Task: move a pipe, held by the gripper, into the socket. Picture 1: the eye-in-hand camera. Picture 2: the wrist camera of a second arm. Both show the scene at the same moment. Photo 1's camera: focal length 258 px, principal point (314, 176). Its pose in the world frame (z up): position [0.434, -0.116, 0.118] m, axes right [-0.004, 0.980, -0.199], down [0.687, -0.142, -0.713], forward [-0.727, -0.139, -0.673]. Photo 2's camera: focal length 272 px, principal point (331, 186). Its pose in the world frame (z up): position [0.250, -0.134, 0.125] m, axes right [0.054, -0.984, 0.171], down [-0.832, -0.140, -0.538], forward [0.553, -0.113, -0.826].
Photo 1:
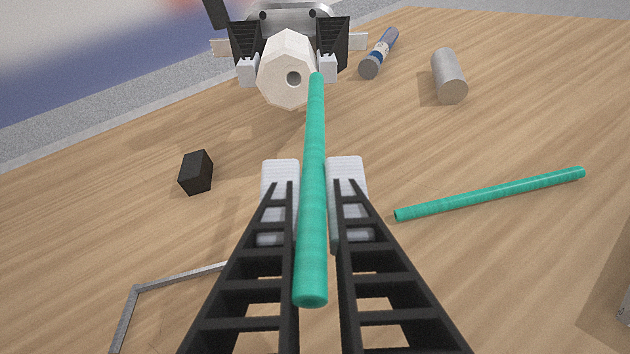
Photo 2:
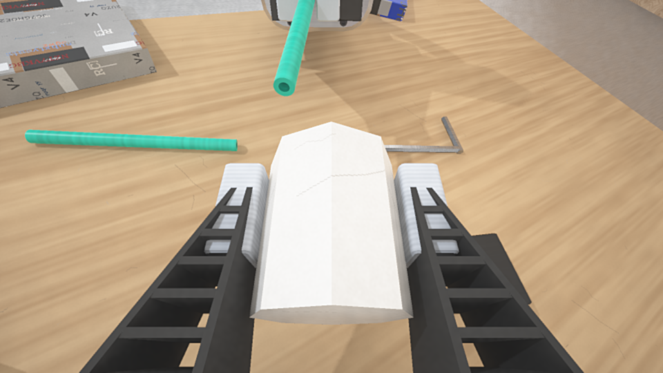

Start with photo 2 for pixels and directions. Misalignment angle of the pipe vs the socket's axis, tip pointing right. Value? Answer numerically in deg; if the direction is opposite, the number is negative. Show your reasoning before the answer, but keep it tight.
Tip at (284, 87)
50 mm back along its center line: (304, 10)
If it were straight, that would be at (295, 4)
The difference has a component of 9.2 px right
At about 2.52 px/mm, that's 9.2 / 2.52 = 3.7 mm
Its back end leans asin(3.7 / 50) = 4° that way, so its tip points left
Answer: -4
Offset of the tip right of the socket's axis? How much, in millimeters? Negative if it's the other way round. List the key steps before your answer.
Tip at (284, 87), socket at (319, 154)
Gap along the axis ≈ 20.3 mm
Pushed straight in, it lands at (277, 137)
Its miss has a component of 43.5 px left
Scale that way ≈ 3.65 px/mm
Offset = 43.5 / 3.65 = 11.9 mm
Answer: -11.9
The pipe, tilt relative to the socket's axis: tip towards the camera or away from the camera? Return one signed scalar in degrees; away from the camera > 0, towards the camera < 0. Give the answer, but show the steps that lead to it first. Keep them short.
Tip at (284, 87)
50 mm back along its center line: (304, 10)
If it were straight, that would be at (295, 4)
The difference has a component of 4.3 px away from the camera
At about 2.66 px/mm, that's 4.3 / 2.66 = 1.6 mm
Its back end leans asin(1.6 / 50) = 2° that way, so its tip points towards the camera
Answer: -2
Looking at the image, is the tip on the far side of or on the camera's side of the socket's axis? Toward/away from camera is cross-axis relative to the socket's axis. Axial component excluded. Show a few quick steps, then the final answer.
Photo 2: tip at (284, 87), socket at (319, 154)
Photo 1: tip at (316, 79), socket at (293, 79)
Let g be the gap along the axis, d the offset away from photo 2's camera, and s the offset to the right in photo 2
s ≈ -11.9 mm
In photo 2 it looks 20.0 mm out along the axis: 0.79 g - 0.62 d - 0.06 s = 20.0
In photo 1 it looks -0.7 mm out along the axis: 0.35 g + 0.9 d + 0.25 s = -0.7
Solving: g = 20.2 mm, d = -5.3 mm
Answer: camera's side
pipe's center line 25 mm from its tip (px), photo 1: (315, 106)
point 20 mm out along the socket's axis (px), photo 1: (293, 95)
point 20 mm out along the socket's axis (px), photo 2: (320, 106)
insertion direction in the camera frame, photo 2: [0.00, 0.85, -0.52]
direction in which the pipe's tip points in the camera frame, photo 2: [-0.07, 0.83, -0.56]
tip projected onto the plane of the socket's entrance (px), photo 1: (314, 64)
